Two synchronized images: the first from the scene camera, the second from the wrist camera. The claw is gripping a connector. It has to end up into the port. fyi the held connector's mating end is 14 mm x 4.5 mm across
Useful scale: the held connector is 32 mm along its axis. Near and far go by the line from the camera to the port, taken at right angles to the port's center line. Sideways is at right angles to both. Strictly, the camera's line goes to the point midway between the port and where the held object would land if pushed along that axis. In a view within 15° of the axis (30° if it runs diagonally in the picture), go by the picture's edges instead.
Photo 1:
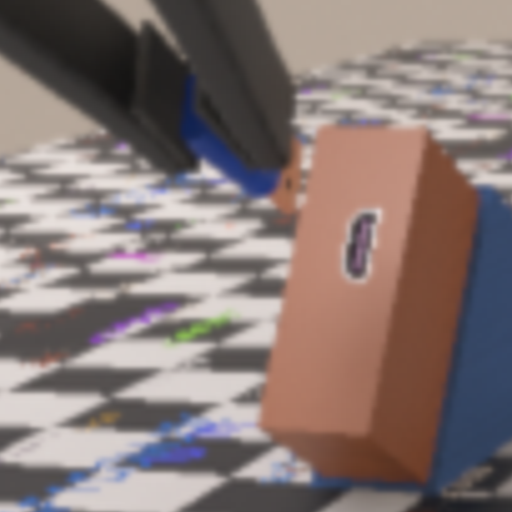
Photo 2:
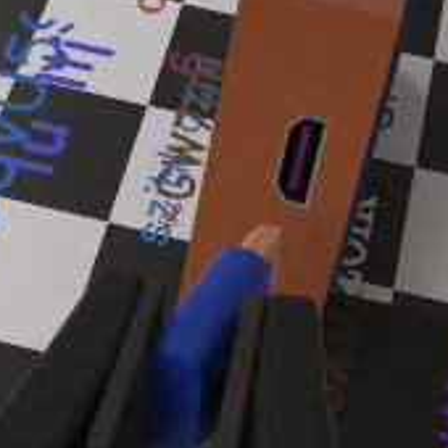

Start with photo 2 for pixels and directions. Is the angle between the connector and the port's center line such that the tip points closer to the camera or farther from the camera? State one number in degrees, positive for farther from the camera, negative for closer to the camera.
0
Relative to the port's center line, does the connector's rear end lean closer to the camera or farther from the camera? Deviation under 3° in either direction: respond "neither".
neither
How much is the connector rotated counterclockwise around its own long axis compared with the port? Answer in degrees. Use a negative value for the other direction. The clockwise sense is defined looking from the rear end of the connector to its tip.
7
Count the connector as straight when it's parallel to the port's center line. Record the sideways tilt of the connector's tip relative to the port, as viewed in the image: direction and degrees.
Right, 7°
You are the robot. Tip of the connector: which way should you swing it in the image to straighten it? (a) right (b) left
b
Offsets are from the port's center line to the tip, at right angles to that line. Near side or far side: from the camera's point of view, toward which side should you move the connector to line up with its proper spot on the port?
Near side
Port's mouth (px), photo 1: (359, 244)
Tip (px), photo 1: (291, 180)
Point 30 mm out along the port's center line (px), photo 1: (300, 185)
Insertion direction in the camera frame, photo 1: [0.27, 0.30, 0.91]
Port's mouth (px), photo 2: (299, 160)
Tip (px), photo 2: (261, 271)
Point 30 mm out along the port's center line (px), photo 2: (267, 251)
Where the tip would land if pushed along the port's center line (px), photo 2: (297, 164)
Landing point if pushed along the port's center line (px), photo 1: (358, 248)
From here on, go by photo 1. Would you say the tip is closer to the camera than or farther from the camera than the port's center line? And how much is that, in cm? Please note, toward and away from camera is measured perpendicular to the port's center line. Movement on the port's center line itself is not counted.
0.05 cm closer
